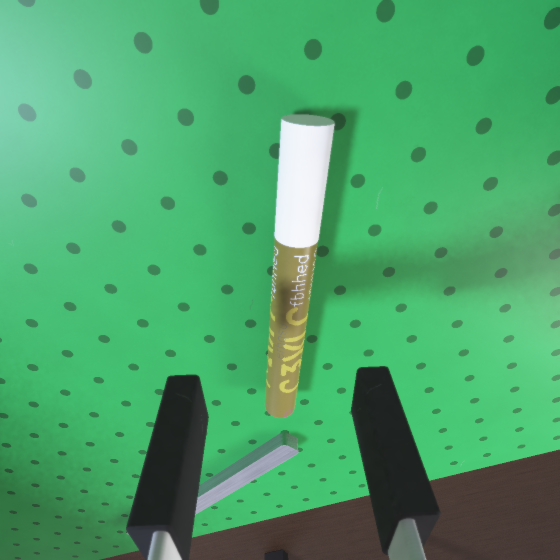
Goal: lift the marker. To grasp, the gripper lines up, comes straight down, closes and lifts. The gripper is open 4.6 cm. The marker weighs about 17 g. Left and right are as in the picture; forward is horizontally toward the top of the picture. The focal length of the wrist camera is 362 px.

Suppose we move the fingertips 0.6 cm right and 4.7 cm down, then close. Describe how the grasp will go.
It's held firmly, and lifts cleanly.
